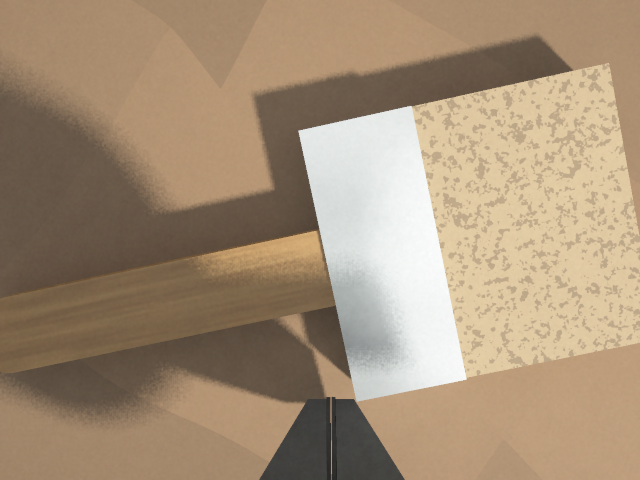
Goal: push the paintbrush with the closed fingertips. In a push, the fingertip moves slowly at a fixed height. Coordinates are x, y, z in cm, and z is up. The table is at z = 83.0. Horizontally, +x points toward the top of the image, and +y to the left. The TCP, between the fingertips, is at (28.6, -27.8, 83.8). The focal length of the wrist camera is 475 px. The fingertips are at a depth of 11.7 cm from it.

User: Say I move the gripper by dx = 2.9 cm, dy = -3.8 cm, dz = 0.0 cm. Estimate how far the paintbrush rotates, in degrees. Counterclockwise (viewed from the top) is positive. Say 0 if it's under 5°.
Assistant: 27

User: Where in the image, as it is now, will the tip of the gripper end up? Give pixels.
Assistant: (488, 297)

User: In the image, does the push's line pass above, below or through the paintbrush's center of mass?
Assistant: Below it

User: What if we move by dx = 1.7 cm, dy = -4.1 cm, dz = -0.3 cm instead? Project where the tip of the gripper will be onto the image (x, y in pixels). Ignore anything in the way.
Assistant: (495, 344)

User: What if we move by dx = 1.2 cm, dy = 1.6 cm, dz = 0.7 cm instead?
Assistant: (262, 375)
